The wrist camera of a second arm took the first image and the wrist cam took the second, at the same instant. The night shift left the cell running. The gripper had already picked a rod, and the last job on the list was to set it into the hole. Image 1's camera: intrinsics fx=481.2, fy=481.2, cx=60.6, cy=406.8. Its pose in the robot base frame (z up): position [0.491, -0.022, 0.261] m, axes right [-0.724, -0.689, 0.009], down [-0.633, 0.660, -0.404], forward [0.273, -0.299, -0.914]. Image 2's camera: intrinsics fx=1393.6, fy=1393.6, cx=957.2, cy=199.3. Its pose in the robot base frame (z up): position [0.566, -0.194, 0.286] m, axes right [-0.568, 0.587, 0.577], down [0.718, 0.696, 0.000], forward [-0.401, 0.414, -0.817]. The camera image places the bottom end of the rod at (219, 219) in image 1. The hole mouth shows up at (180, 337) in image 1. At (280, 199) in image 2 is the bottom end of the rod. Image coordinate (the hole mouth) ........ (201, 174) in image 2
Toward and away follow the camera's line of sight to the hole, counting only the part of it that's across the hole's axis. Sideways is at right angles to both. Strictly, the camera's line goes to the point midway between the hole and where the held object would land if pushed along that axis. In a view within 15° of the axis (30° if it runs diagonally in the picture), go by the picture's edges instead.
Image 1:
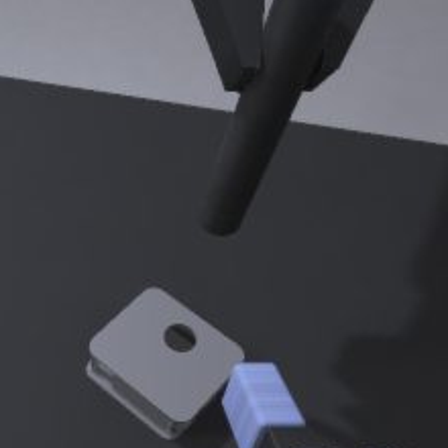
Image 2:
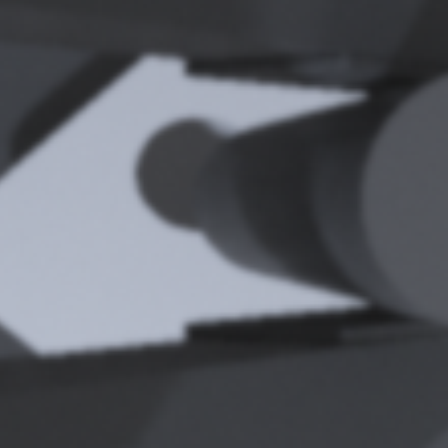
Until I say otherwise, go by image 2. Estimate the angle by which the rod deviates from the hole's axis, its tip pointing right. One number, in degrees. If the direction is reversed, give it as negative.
0
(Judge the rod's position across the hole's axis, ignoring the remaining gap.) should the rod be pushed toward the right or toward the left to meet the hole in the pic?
toward the right
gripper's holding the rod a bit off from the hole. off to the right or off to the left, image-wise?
to the left
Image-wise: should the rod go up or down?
Up
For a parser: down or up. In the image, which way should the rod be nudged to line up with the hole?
up
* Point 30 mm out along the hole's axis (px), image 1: (194, 306)
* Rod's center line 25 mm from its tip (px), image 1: (240, 166)
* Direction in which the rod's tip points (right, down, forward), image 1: [-0.01, 0.40, 0.91]
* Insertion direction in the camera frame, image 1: [-0.01, 0.40, 0.91]
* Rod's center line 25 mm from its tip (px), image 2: (325, 199)
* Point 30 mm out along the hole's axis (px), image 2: (228, 171)
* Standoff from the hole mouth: 85.6 mm
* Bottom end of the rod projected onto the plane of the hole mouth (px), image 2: (185, 199)
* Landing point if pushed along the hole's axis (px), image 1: (172, 334)
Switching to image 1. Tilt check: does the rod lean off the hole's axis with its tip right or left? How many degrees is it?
0°
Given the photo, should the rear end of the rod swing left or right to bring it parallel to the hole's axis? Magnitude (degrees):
0°
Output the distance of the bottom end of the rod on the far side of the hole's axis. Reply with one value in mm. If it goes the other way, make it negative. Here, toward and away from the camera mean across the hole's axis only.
0.3
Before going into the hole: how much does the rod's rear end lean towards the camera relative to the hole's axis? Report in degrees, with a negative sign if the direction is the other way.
0
